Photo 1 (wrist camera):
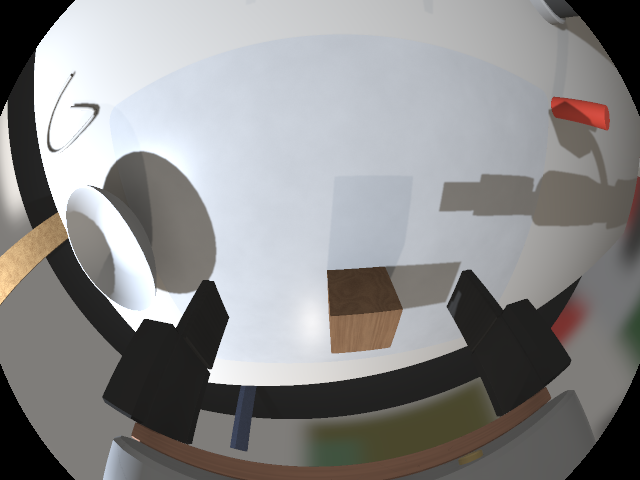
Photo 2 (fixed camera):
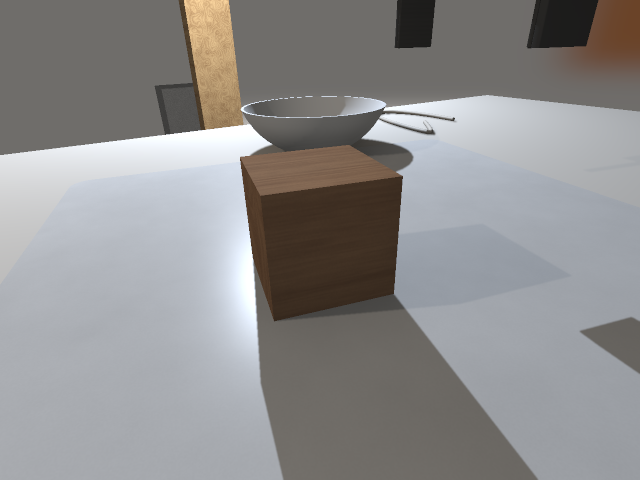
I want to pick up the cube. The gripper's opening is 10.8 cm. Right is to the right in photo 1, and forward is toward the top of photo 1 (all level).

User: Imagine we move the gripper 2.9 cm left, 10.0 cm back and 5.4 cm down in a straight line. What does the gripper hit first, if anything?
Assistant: The cube
